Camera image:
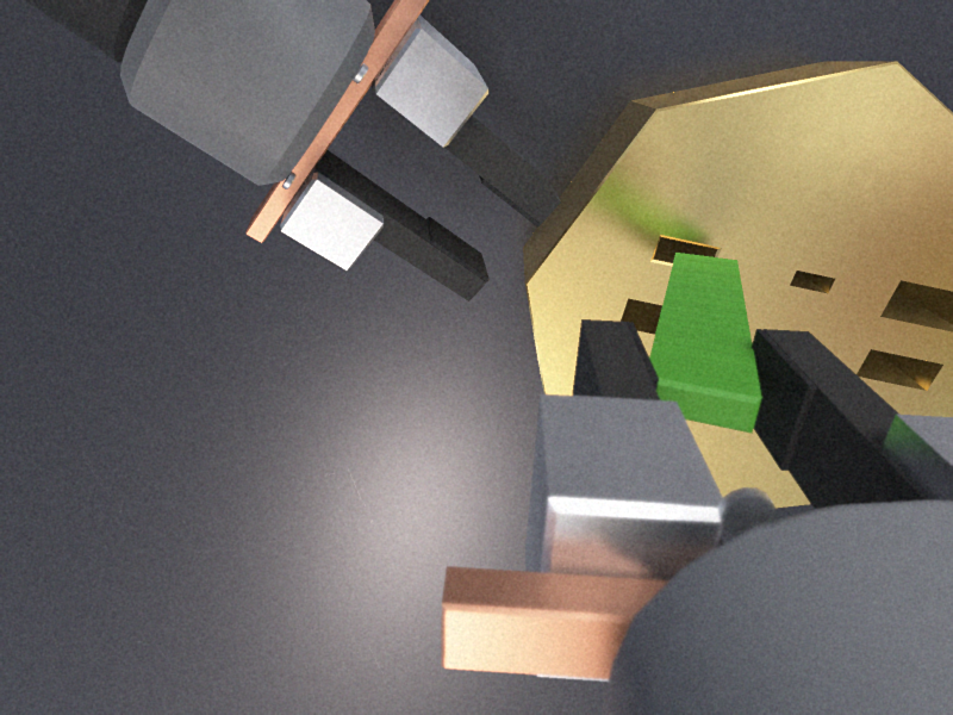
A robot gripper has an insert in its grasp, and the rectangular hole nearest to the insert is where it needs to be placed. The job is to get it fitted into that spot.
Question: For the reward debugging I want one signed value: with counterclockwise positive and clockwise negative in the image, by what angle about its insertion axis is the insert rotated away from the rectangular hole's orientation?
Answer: 9°
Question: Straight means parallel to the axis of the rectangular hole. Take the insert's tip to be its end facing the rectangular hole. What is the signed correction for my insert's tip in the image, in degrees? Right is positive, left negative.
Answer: -18°
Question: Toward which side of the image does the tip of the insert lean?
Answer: Right
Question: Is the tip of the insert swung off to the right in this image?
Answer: Yes.
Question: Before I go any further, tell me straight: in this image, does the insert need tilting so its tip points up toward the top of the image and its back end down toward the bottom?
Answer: Yes
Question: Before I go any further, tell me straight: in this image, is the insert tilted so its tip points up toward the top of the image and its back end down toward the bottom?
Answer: No
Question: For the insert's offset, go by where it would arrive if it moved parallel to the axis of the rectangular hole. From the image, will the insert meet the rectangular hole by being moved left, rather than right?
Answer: Yes
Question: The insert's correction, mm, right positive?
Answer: -3.4 mm
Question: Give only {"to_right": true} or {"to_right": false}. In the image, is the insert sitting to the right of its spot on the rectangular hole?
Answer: {"to_right": true}
